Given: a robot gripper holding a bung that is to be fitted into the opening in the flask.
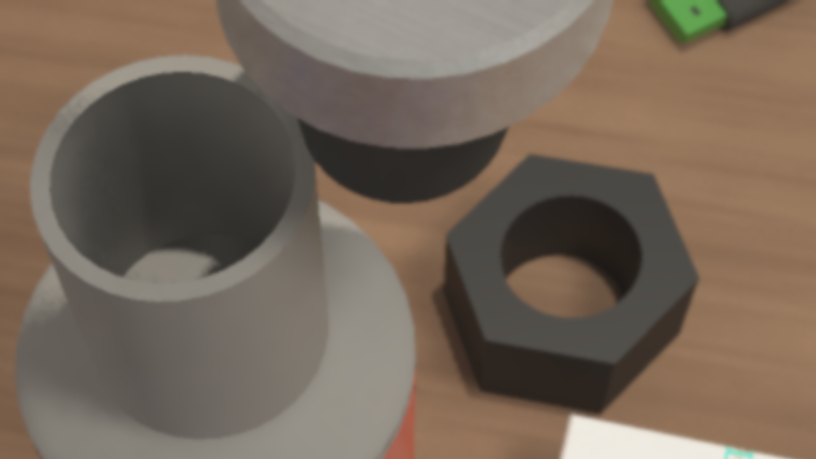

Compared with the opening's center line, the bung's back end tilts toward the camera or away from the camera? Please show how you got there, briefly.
Leading end at [403, 110]
10 mm back along its center line: [407, 51]
If it were straight, that would be at [403, 45]
The difference has a component of 5.9 px toward the camera
At about 8.65 px/mm, that's 5.9 / 8.65 = 0.7 mm
Its back end leans asin(0.7 / 10) = 4° that way, so its leading end points away from the camera
Answer: toward
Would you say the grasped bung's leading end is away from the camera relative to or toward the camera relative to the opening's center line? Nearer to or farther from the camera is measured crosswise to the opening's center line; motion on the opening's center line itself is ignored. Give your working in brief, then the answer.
Leading end at [403, 110], opening at [171, 174]
Gap along the axis ≈ 3.2 mm
Pushed straight in, it lands at [403, 129]
Its miss has a component of 16.0 px away from the camera
Scale that way ≈ 8.16 px/mm
Offset = 16.0 / 8.16 = 2.0 mm
Answer: away
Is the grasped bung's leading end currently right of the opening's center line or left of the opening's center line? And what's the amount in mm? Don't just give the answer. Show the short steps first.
Leading end at [403, 110], opening at [171, 174]
Gap along the axis ≈ 3.2 mm
Pushed straight in, it lands at [403, 129]
Its miss has a component of 235.4 px right
Scale that way ≈ 9.66 px/mm
Offset = 235.4 / 9.66 = 24.4 mm
Answer: 24.4 mm right
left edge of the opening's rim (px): [49, 190]
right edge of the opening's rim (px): [294, 159]
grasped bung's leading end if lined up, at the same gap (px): [167, 156]
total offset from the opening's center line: 24.4 mm
